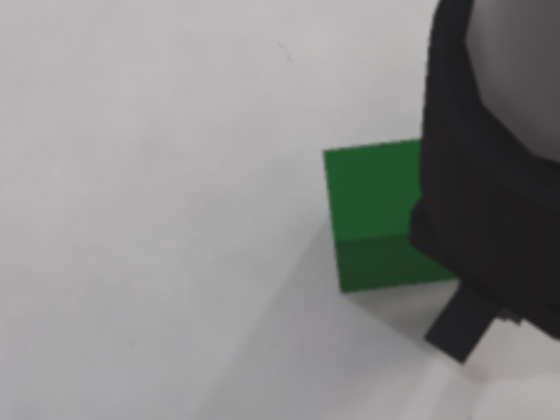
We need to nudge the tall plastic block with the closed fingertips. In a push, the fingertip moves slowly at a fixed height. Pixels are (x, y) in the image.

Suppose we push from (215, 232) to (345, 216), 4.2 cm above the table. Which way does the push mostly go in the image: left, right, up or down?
right

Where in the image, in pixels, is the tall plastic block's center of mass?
(403, 217)

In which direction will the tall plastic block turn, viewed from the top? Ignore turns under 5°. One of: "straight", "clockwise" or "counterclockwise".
straight
